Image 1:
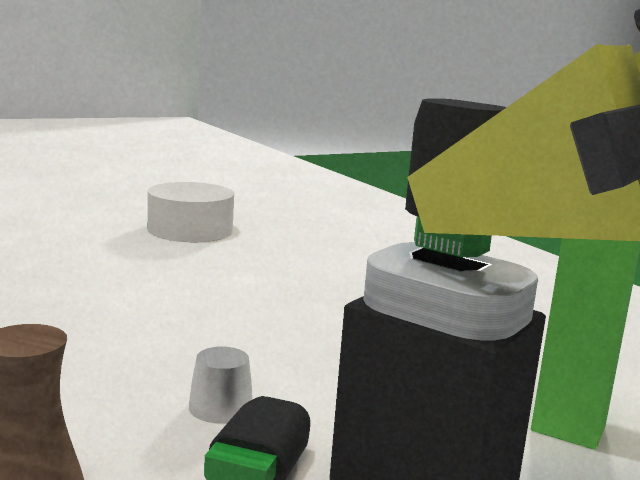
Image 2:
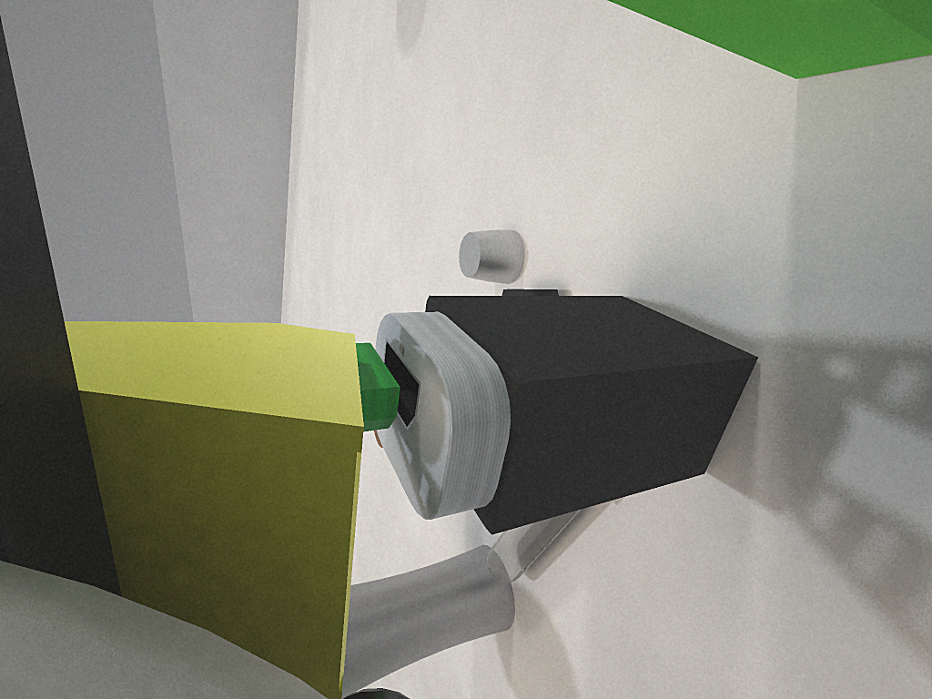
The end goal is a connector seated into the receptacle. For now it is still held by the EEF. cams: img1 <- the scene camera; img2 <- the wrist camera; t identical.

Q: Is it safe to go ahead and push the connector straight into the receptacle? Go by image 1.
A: Yes. It's lined up and straight, so slide it straight in.
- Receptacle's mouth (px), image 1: [445, 260]
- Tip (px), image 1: [447, 247]
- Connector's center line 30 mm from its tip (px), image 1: [461, 137]
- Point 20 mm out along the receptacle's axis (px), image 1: [454, 188]
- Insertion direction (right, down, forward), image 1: [-0.07, 0.96, 0.28]
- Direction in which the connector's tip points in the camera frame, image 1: [-0.07, 0.96, 0.28]
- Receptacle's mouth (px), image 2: [398, 385]
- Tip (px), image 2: [382, 386]
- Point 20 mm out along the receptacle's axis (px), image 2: [298, 394]
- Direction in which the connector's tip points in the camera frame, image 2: [0.89, -0.05, 0.46]
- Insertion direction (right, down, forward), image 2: [0.89, -0.05, 0.46]
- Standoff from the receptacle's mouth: 3.6 mm
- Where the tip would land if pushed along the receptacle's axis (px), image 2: [398, 385]
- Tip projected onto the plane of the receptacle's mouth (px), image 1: [446, 260]
